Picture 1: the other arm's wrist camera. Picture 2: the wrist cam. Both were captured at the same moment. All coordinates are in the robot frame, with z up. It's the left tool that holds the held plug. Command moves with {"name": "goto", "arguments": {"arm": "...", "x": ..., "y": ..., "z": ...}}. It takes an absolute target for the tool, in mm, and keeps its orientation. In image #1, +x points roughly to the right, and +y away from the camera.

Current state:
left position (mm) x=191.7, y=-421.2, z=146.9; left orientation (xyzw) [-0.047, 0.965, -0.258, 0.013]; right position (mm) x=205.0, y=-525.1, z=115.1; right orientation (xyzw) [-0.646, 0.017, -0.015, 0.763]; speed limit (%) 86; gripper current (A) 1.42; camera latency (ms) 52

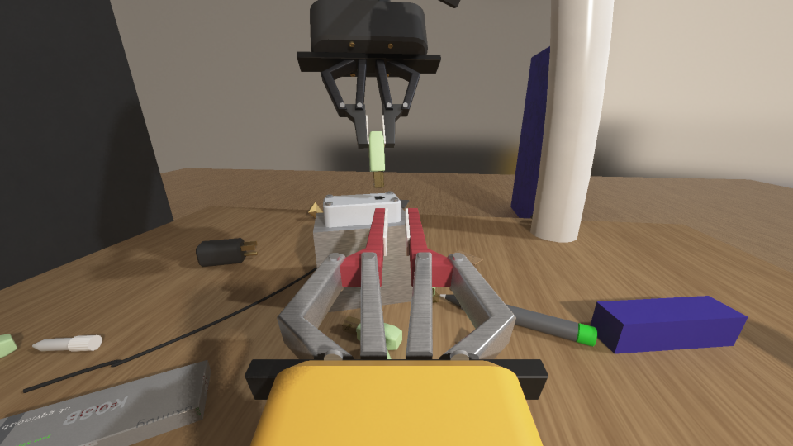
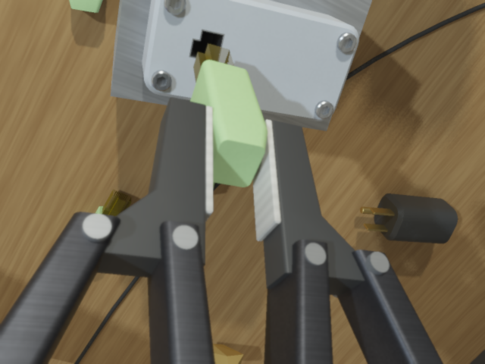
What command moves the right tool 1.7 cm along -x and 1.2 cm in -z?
{"name": "goto", "arguments": {"arm": "right", "x": 188.0, "y": -525.1, "z": 103.1}}
